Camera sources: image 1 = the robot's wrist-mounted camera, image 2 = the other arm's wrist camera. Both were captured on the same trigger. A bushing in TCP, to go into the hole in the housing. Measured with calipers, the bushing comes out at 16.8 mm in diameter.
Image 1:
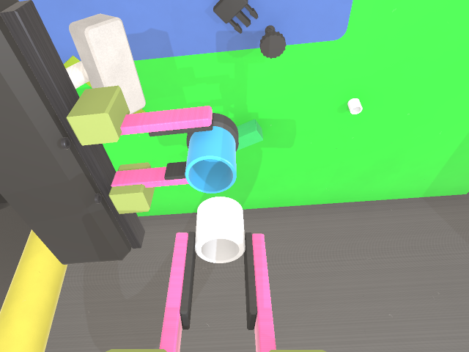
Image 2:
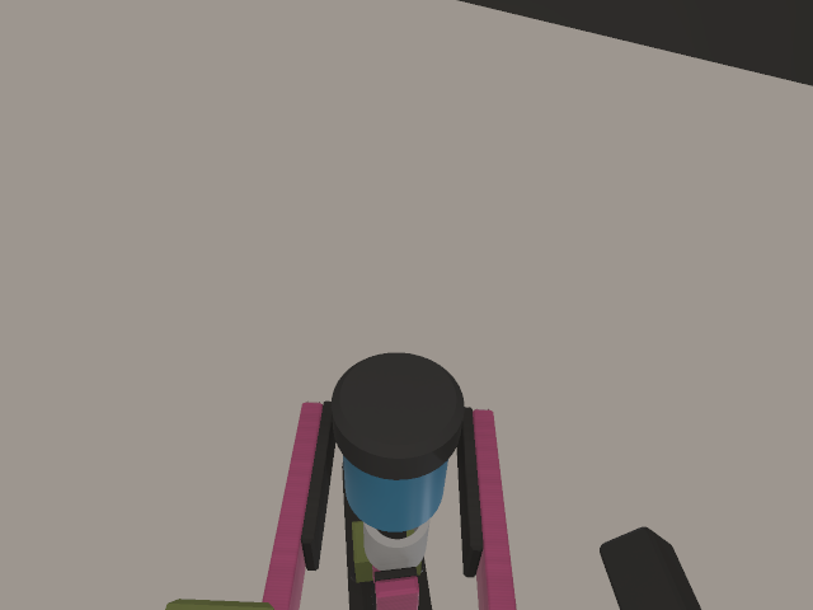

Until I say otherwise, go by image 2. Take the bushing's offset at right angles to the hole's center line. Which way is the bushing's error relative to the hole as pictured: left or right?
Right

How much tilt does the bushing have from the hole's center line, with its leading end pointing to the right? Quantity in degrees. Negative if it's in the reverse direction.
0

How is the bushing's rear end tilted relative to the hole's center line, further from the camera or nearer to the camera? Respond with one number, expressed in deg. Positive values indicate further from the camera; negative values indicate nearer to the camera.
1

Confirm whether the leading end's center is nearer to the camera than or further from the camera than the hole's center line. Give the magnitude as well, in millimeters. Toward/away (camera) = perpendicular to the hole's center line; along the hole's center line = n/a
4.3 mm further

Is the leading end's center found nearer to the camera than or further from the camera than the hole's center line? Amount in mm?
4.3 mm further
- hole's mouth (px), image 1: (210, 176)
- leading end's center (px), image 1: (220, 212)
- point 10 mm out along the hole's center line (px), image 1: (209, 193)
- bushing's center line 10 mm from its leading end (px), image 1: (220, 234)
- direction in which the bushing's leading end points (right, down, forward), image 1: [-0.03, -0.68, 0.73]
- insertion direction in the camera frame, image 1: [-0.01, -0.68, 0.73]
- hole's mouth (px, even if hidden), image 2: (394, 485)
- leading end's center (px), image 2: (396, 514)
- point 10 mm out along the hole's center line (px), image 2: (393, 508)
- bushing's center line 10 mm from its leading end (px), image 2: (395, 532)
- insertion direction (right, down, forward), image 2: [0.03, -0.75, -0.66]
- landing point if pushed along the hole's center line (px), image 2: (399, 468)
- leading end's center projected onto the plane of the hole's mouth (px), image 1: (220, 173)

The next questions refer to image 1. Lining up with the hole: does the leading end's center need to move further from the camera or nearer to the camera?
further

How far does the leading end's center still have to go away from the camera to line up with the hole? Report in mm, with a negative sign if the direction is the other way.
1.6
